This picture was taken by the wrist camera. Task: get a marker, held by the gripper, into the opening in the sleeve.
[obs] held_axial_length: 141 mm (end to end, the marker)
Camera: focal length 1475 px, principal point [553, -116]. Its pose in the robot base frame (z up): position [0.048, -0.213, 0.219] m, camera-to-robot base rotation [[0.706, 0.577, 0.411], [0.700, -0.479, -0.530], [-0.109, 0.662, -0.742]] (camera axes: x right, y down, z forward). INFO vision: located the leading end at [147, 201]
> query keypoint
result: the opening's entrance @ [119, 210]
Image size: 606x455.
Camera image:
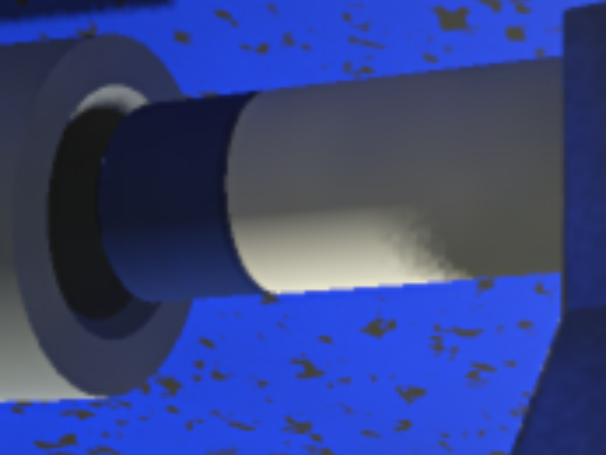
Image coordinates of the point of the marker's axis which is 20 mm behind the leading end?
[335, 184]

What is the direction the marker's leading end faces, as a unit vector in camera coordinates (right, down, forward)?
[-0.95, 0.14, 0.29]

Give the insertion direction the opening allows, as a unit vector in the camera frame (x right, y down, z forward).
[-0.96, 0.11, 0.24]

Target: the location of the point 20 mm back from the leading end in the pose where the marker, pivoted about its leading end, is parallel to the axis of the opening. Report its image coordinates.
[340, 188]

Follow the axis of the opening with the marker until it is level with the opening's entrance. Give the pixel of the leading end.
[130, 202]

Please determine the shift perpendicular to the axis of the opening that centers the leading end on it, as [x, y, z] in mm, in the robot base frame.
[-1.0, 0.6, 1.7]

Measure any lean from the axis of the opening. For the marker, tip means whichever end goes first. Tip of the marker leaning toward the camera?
No

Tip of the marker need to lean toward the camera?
Yes

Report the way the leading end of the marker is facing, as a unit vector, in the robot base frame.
[-0.47, -0.88, -0.01]

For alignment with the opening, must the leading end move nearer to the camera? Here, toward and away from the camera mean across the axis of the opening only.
Yes

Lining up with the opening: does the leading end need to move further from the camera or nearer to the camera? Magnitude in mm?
2.0 mm nearer

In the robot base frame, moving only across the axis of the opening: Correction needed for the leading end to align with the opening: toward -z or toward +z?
+z

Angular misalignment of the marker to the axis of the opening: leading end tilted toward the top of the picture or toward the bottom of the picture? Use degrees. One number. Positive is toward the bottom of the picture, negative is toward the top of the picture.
+1.2

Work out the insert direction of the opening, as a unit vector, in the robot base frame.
[-0.51, -0.86, 0.00]
